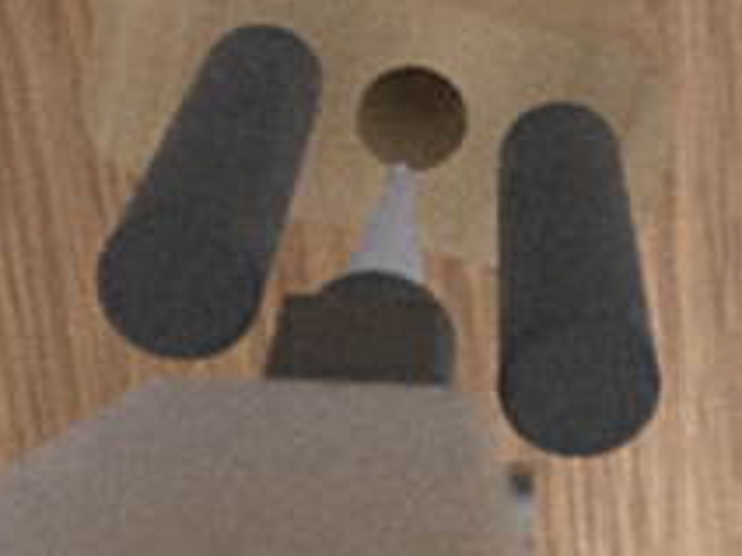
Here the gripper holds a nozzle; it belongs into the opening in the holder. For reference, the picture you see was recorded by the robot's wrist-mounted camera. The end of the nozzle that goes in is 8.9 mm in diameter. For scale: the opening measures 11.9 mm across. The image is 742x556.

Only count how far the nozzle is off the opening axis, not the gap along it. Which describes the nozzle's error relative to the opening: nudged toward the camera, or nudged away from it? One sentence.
It's nudged away from the camera.

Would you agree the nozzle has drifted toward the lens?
No

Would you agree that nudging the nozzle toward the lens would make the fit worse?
No
